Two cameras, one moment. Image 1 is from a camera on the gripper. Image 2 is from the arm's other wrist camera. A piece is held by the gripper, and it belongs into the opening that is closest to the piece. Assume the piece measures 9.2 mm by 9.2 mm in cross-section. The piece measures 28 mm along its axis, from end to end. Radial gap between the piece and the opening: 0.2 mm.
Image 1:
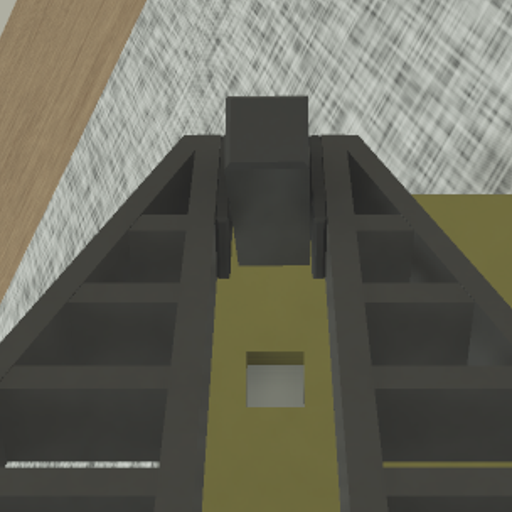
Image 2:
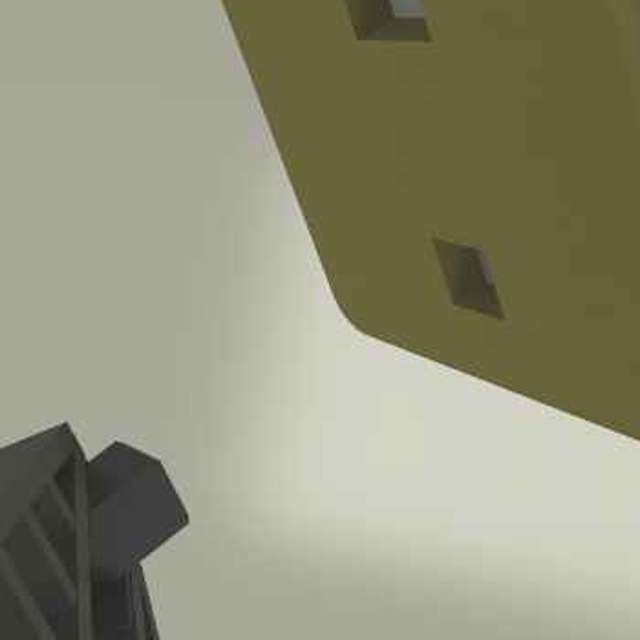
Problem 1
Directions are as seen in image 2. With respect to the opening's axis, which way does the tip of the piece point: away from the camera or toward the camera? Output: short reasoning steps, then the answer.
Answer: If it were straight, the piece would be seen about 78° from end-on
It's seen about 73° from end-on
Its back end leans 78 - 73 = 5° toward the camera, so its tip points away from the camera
=> away
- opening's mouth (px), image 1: [275, 378]
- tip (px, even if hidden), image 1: [273, 234]
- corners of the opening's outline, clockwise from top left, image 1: [246, 351], [304, 351], [305, 406], [245, 407]
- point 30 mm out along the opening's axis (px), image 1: [273, 293]
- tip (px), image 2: [156, 478]
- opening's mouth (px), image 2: [467, 278]
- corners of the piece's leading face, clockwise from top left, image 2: [124, 442], [160, 460], [188, 514], [152, 495]
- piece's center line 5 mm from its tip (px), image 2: [122, 504]
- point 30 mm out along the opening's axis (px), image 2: [266, 411]
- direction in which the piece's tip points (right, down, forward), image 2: [0.77, -0.59, 0.24]
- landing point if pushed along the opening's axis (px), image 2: [463, 276]
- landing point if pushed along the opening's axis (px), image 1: [276, 374]

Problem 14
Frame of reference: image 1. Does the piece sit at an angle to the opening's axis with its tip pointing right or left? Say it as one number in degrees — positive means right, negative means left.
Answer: 1

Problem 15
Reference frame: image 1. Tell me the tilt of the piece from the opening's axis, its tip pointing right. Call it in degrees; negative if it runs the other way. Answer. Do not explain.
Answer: 1

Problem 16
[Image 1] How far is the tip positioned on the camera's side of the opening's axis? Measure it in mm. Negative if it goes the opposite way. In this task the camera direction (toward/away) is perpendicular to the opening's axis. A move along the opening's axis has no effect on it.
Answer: -0.7

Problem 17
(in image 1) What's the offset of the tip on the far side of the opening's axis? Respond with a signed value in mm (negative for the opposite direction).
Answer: 0.7
